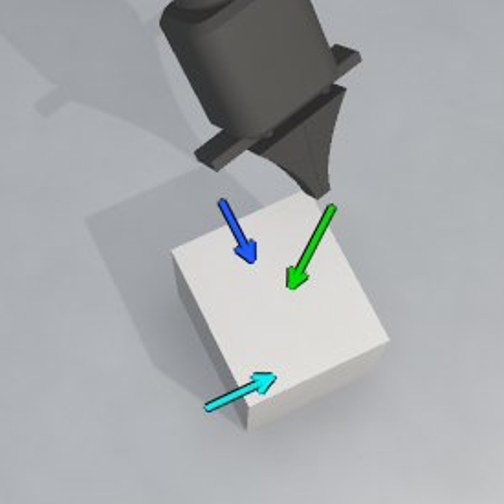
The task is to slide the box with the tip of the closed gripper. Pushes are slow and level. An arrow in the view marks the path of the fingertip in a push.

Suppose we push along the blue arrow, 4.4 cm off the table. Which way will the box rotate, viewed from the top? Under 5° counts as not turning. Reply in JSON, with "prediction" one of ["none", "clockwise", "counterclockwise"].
{"prediction": "none"}
